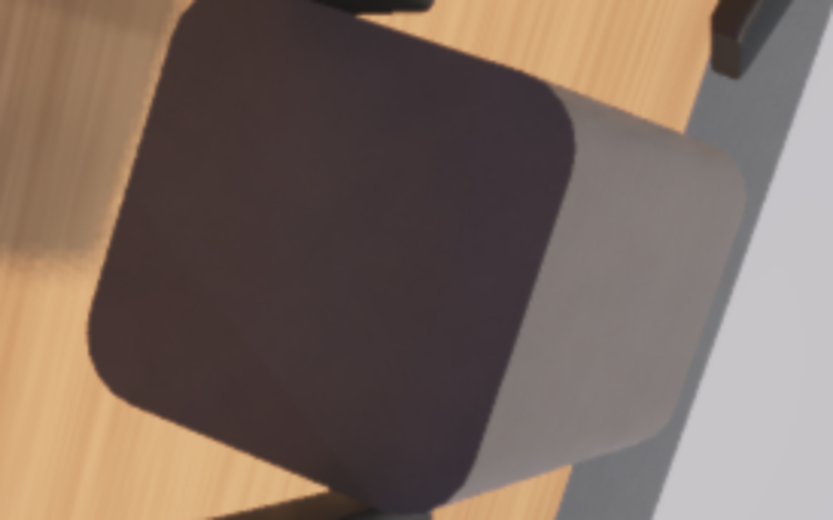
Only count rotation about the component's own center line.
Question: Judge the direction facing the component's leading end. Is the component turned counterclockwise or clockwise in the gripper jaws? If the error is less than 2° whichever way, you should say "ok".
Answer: counterclockwise
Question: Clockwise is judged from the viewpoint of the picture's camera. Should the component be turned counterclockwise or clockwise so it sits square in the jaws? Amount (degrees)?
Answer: 19° counterclockwise
